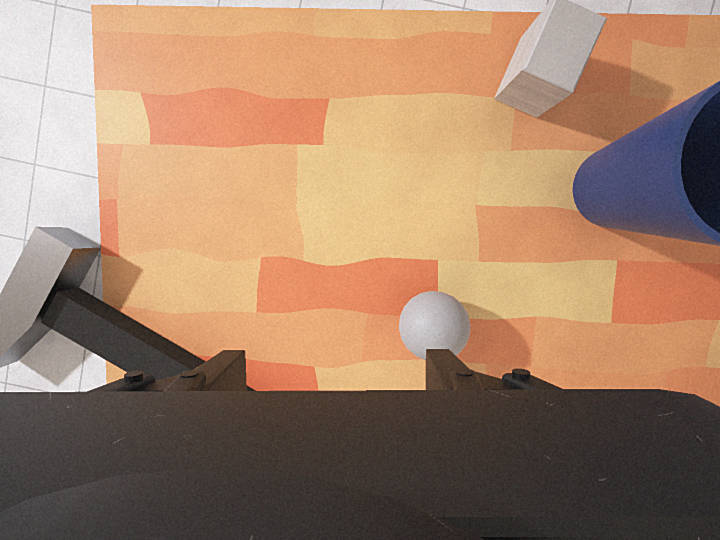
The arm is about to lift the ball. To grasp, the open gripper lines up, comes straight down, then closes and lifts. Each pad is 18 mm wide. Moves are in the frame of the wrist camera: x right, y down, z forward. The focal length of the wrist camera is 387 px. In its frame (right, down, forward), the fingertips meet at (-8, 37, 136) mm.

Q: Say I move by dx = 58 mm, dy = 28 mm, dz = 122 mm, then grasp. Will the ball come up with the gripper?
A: No

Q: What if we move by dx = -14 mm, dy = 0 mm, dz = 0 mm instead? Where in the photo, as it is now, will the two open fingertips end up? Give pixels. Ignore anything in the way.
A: (205, 375) and (384, 374)

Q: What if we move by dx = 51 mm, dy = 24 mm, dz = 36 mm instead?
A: (383, 406) and (525, 405)
